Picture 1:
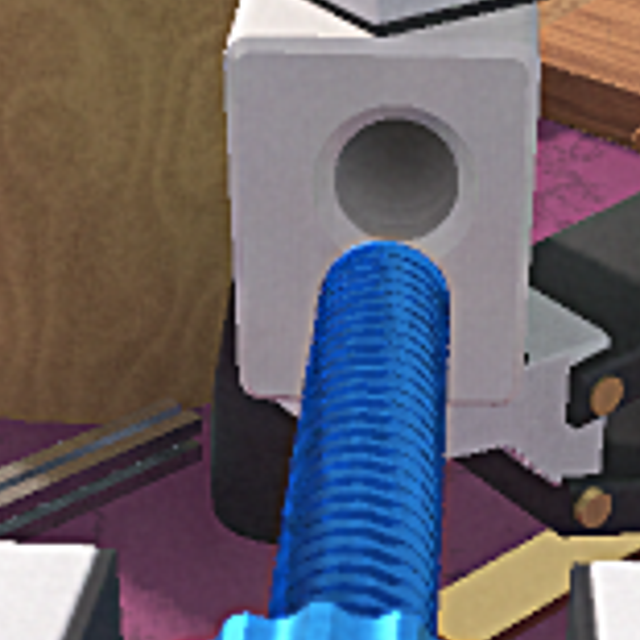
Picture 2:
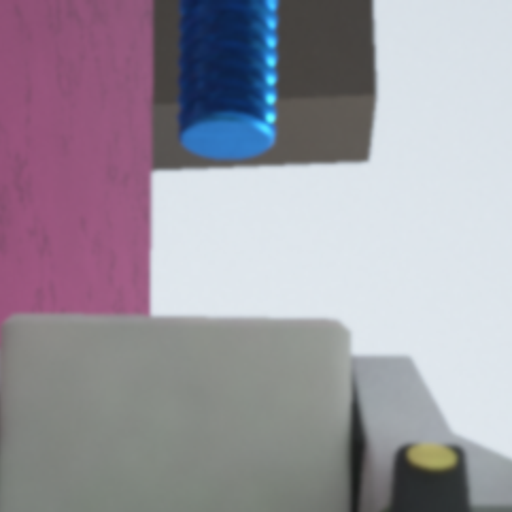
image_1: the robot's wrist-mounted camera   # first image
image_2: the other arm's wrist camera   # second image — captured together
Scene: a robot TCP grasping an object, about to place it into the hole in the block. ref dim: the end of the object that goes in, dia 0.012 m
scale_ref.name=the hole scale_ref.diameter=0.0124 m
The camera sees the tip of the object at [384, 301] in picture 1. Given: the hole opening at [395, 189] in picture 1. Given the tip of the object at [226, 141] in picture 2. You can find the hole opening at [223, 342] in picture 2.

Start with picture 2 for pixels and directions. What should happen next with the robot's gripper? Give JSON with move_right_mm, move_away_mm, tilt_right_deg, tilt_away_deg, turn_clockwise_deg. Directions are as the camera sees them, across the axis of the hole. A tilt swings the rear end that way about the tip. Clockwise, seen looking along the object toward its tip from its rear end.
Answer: {"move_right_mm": 0.0, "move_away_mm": 0.0, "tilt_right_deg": 0, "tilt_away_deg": 0, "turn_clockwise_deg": 0}
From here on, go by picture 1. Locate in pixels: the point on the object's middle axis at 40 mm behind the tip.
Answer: [360, 548]
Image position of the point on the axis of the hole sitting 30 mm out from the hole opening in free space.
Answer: [381, 331]
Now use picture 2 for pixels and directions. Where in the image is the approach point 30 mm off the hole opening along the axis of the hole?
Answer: [227, 94]
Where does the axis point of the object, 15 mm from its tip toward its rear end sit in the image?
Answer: [228, 18]
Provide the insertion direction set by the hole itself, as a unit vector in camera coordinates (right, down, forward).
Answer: [-0.01, 1.00, -0.06]
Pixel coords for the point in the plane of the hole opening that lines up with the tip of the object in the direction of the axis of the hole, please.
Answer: [223, 342]
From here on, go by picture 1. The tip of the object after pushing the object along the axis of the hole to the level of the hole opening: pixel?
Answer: [395, 190]
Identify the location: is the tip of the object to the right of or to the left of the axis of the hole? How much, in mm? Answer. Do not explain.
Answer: 0 mm
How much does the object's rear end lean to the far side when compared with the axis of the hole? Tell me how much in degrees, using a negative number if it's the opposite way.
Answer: 0
